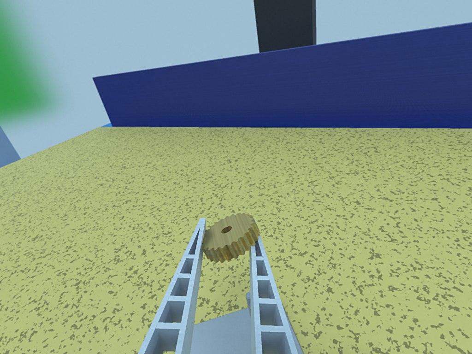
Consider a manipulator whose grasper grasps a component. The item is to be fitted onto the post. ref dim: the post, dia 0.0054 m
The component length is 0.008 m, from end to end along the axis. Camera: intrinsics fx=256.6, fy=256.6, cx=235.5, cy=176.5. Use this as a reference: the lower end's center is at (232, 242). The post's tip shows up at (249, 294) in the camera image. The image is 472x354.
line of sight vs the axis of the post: 37 degrees
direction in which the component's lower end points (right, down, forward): [0.40, 0.87, 0.30]
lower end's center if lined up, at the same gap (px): (237, 238)
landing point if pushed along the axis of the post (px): (245, 298)

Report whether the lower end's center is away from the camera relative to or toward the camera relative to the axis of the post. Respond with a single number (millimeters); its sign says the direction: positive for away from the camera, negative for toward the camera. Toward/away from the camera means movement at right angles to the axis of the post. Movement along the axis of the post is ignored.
-2

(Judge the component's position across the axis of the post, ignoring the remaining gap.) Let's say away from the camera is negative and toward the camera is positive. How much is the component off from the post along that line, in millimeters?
+2 mm

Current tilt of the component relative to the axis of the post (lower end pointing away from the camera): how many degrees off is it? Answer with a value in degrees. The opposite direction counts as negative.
-12

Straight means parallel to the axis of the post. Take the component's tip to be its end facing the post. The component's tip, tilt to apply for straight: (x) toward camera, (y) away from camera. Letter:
y

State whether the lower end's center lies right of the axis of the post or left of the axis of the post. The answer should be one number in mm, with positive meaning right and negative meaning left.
-3

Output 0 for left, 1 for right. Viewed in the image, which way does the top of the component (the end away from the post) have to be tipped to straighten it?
1

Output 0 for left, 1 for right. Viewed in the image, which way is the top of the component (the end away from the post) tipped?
0
